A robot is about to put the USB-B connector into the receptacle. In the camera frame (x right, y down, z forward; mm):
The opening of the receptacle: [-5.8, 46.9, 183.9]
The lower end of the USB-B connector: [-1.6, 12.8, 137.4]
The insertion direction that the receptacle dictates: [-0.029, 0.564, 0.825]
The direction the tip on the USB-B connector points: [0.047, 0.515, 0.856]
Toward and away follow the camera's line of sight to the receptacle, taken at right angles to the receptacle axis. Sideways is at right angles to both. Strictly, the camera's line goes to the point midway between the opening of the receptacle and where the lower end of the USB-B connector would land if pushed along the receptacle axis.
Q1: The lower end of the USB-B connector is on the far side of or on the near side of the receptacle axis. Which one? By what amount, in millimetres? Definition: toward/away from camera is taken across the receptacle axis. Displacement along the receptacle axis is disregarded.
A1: Far side, 1.9 mm

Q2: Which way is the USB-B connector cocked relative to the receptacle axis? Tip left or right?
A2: Right

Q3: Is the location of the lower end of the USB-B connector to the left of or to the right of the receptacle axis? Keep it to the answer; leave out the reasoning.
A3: Right

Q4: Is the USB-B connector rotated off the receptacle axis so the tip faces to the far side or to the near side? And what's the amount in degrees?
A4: Far side, 3 degrees
